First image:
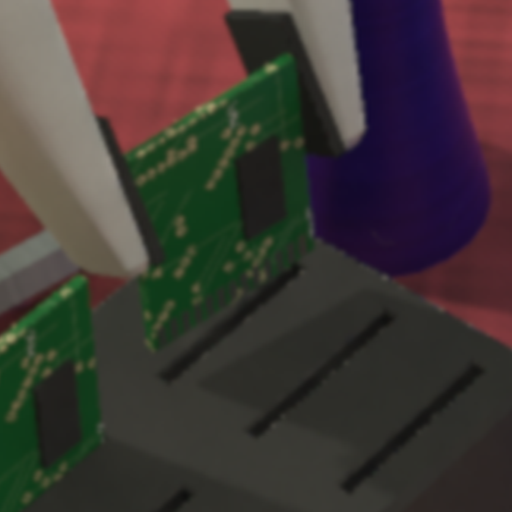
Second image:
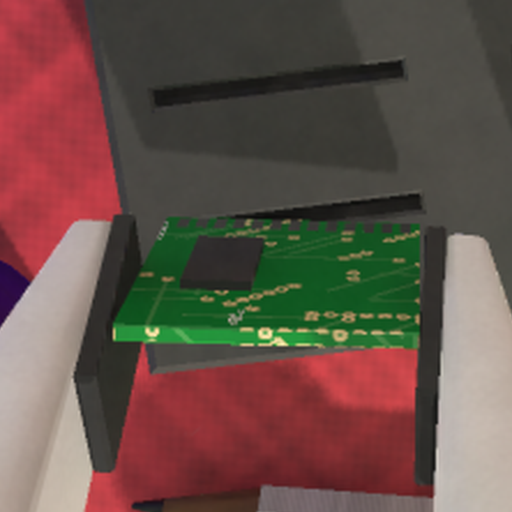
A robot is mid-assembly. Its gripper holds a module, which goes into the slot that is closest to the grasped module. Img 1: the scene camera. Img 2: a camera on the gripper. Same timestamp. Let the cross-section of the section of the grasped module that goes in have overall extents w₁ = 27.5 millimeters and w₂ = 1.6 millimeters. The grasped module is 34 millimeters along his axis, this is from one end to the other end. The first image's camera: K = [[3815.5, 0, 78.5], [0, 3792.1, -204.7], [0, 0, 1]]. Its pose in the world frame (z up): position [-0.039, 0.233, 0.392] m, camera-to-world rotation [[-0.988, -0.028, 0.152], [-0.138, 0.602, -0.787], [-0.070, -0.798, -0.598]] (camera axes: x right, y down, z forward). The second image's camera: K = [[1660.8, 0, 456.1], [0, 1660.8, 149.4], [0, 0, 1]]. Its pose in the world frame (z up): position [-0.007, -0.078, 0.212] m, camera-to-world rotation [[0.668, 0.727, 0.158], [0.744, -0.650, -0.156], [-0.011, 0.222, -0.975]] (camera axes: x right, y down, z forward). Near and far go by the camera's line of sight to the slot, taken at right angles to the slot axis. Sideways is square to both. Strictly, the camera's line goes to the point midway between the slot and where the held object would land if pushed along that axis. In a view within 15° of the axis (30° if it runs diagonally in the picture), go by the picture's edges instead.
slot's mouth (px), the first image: (233, 320)
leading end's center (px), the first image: (232, 298)
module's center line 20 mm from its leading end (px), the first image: (218, 188)
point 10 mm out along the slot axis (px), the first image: (229, 266)
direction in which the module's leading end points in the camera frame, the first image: [0.11, 0.79, 0.60]
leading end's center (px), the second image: (293, 226)
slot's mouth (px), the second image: (298, 216)
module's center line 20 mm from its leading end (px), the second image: (279, 285)
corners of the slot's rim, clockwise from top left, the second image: (174, 223), (419, 193), (421, 210), (177, 239)
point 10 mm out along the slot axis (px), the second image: (288, 241)
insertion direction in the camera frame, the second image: [0.01, -0.22, 0.98]
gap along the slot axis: 4.0 mm
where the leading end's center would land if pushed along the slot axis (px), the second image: (297, 217)
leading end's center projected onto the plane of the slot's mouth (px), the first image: (233, 320)
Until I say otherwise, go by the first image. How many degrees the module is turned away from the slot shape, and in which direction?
9° clockwise
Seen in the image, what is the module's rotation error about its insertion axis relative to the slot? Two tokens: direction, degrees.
clockwise 9
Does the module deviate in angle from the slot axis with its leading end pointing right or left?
right
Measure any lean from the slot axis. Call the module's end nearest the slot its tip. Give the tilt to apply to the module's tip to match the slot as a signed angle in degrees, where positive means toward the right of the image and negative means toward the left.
-2°
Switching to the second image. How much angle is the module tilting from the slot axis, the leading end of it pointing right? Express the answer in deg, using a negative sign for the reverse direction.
-2
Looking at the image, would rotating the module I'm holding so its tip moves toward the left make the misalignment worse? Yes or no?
Yes
